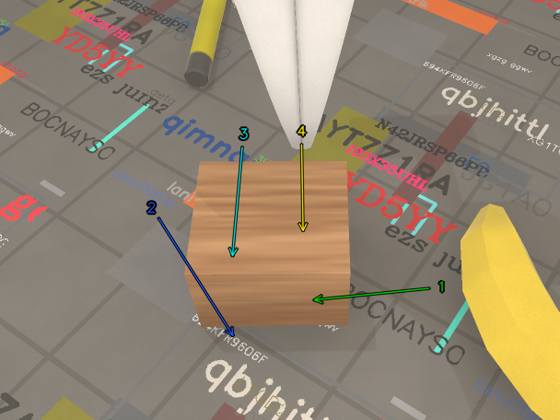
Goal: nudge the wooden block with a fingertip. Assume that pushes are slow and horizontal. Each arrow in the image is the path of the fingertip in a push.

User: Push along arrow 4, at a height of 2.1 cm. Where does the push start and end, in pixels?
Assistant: From (301, 144) to (303, 230)

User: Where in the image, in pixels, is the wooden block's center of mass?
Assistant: (274, 243)

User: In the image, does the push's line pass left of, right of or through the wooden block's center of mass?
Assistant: Right of it

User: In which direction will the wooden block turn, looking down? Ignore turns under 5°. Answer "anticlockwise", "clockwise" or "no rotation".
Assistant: clockwise
